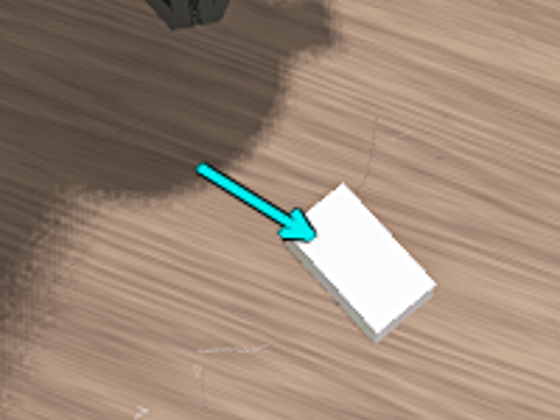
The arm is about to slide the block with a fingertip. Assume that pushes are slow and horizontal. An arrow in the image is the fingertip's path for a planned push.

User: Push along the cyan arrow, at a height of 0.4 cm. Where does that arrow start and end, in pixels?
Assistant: From (201, 168) to (309, 234)

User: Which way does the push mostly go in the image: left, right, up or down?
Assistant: right

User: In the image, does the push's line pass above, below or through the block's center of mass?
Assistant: Through it

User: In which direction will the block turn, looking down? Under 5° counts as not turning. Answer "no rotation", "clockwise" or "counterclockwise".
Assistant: no rotation
